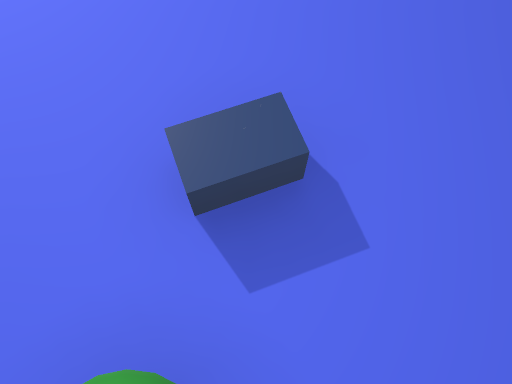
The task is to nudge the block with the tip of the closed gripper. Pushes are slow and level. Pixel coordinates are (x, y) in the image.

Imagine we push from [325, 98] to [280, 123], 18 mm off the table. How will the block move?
It slides along with almost no turn.
